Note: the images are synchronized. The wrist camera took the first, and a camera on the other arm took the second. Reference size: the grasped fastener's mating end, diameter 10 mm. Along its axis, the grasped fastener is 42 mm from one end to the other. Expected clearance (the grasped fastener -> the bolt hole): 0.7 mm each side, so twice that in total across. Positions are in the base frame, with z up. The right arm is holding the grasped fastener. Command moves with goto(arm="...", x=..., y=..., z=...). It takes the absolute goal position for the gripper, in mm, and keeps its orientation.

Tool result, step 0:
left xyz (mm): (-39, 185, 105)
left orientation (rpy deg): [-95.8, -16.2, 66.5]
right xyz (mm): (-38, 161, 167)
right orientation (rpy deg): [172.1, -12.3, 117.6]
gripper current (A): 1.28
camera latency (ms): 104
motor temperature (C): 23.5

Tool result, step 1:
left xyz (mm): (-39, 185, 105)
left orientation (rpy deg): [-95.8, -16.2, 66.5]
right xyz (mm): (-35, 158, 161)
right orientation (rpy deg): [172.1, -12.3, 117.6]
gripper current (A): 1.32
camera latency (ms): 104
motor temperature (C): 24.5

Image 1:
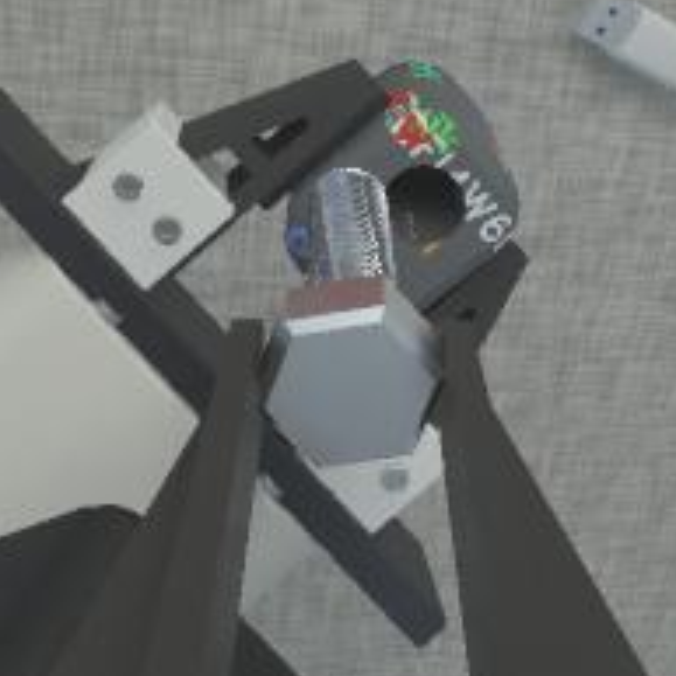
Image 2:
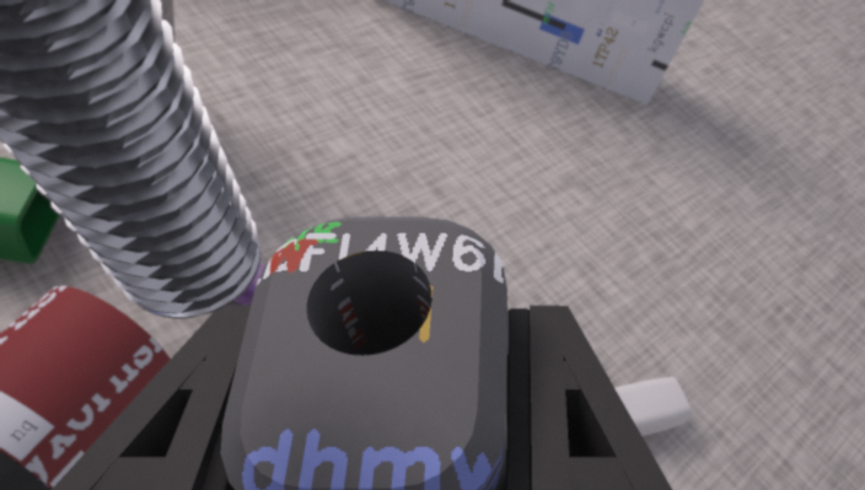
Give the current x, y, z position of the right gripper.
(-35, 158, 161)
